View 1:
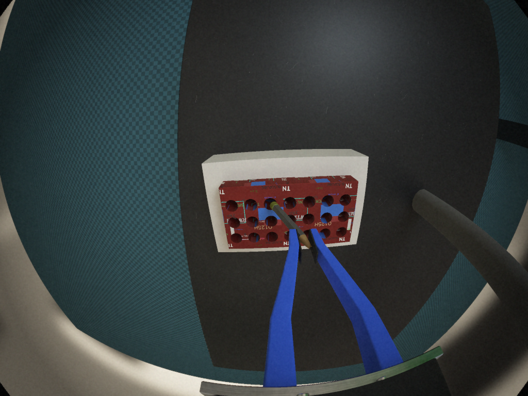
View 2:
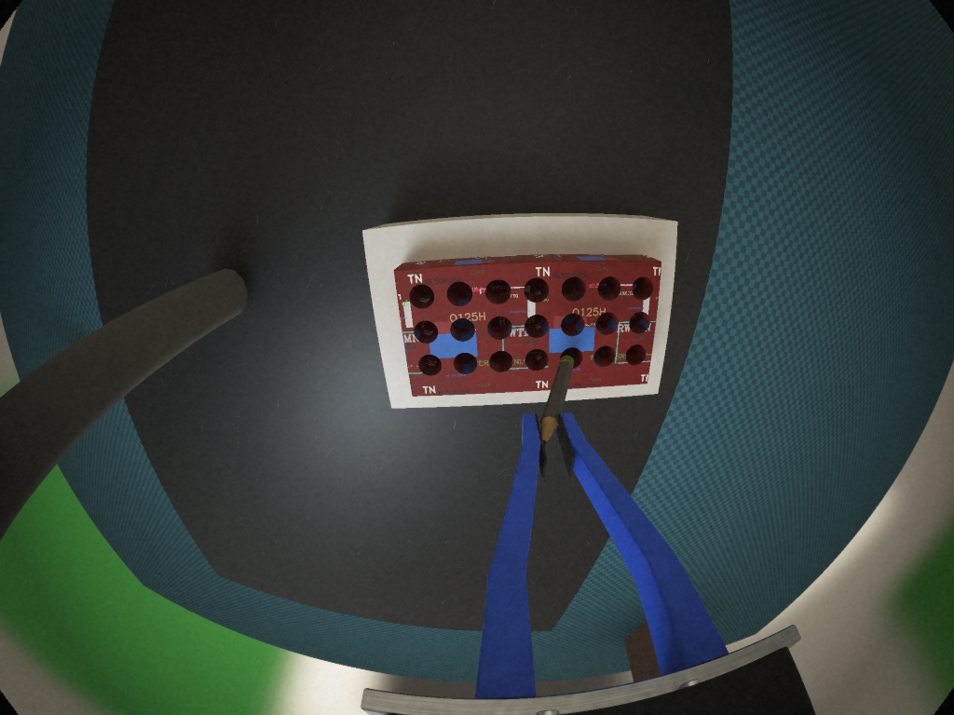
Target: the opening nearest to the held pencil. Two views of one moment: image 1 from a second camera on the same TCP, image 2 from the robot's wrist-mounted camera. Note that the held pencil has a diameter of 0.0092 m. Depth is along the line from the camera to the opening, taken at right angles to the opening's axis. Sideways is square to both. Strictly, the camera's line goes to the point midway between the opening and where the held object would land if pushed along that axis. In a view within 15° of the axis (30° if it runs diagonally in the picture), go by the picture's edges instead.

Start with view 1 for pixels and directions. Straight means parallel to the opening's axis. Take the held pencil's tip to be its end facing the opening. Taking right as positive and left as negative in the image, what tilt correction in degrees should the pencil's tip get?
18°

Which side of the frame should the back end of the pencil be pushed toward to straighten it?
Left

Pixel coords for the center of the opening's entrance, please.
[270, 204]

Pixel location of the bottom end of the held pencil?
[273, 204]

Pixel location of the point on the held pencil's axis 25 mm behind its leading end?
[281, 214]

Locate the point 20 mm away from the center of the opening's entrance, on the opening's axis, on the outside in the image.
[270, 211]

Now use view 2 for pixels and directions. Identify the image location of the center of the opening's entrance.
[571, 358]

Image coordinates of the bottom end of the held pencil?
[567, 361]

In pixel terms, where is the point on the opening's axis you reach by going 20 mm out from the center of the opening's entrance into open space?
[578, 372]

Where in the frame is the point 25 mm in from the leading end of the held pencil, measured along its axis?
[562, 378]

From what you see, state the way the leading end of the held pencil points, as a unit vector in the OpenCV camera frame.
[0.33, -0.40, 0.85]

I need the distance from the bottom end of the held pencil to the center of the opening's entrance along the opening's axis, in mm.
3.4

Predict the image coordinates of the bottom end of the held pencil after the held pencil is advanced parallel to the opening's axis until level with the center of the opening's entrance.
[566, 359]

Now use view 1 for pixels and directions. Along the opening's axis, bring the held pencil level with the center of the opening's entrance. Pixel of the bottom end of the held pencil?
[273, 203]
